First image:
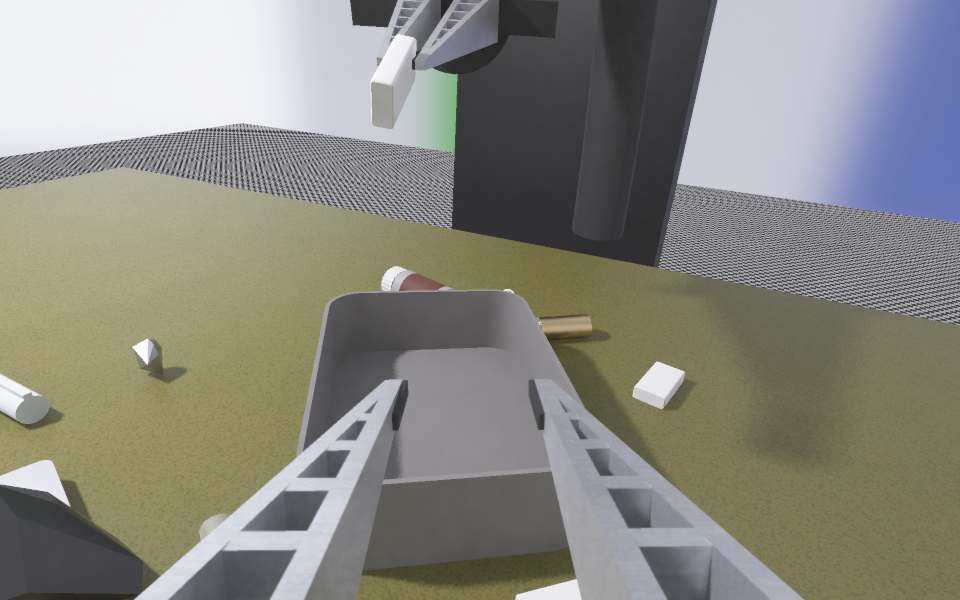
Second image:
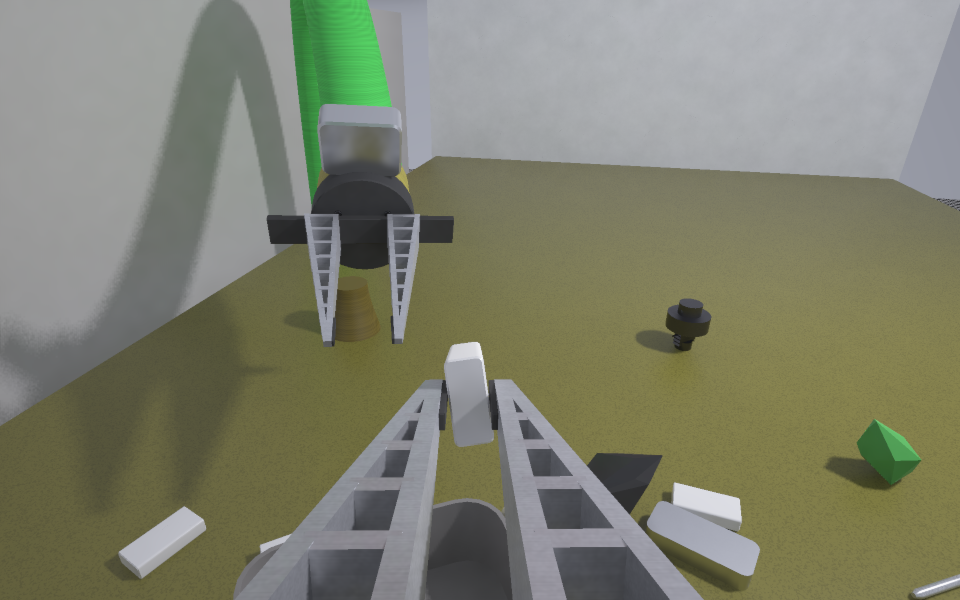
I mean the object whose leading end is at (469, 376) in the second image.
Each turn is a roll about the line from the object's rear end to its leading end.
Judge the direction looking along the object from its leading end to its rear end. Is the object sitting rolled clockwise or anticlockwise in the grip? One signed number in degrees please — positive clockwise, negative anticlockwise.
+8
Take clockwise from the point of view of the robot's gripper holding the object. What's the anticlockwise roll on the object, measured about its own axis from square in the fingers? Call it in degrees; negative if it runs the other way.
+8
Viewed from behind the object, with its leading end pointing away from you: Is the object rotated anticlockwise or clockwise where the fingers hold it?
anticlockwise
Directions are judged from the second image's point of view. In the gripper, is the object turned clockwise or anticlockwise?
anticlockwise
